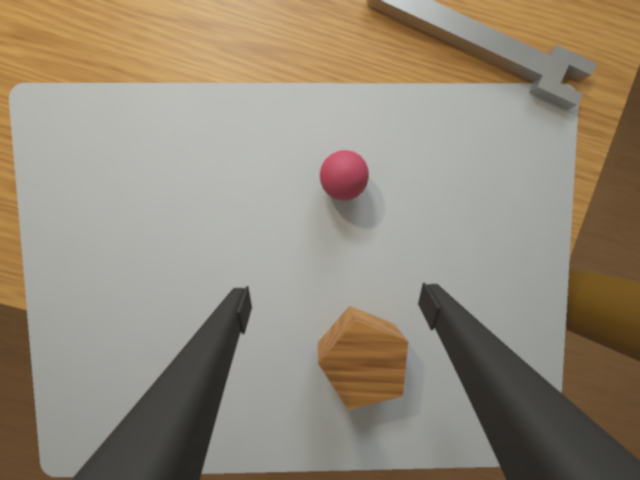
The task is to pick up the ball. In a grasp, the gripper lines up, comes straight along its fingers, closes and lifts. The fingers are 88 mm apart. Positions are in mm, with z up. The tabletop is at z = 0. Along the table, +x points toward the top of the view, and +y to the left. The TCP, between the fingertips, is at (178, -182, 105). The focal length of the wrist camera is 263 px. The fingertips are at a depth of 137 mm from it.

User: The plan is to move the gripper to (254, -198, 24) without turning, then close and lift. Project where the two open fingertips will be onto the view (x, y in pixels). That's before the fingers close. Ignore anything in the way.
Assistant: (293, 175) and (401, 174)

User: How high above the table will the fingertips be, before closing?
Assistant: 24 mm

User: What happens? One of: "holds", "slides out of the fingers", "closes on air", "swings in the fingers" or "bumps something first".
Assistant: holds

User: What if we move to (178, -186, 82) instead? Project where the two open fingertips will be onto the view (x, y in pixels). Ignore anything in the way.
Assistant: (266, 285) and (410, 282)

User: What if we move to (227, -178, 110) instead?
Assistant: (237, 200) and (416, 198)
